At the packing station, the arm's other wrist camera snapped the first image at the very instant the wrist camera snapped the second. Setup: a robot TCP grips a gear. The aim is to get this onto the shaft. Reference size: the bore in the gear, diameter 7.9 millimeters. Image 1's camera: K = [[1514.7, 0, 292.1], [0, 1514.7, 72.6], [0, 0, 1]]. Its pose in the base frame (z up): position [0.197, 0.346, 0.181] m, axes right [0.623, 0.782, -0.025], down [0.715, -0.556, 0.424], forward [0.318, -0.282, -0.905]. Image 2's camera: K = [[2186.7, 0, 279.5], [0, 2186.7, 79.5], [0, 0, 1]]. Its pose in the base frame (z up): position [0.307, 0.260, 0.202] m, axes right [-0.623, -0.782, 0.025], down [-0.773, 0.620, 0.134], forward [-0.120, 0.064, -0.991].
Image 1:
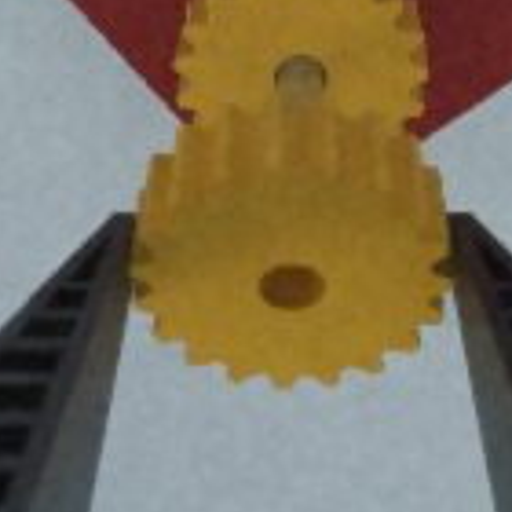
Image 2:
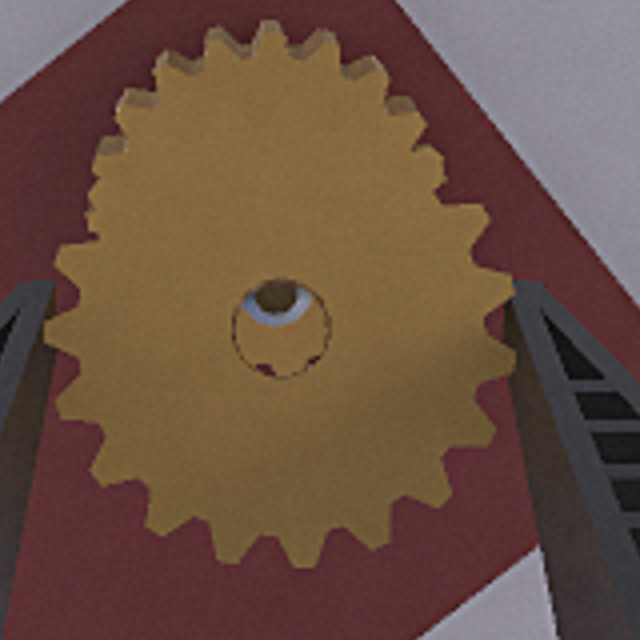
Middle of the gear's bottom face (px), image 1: [291, 208]
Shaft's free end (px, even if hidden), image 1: [295, 202]
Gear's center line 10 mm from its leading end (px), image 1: [291, 269]
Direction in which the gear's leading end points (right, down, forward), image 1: [0.00, -0.64, 0.77]
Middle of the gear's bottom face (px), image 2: [280, 329]
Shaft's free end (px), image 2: [275, 293]
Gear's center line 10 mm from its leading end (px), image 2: [281, 328]
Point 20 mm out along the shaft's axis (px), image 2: [281, 351]
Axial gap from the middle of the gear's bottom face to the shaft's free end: 5 mm
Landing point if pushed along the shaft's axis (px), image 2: [279, 315]
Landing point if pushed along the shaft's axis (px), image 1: [292, 188]
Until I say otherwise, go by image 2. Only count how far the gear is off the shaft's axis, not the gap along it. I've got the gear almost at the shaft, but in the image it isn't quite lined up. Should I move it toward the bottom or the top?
top
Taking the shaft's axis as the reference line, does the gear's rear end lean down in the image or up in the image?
Up
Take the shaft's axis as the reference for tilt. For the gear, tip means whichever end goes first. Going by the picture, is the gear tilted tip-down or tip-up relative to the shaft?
tip-down
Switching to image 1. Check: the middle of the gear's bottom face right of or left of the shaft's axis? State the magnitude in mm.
0 mm
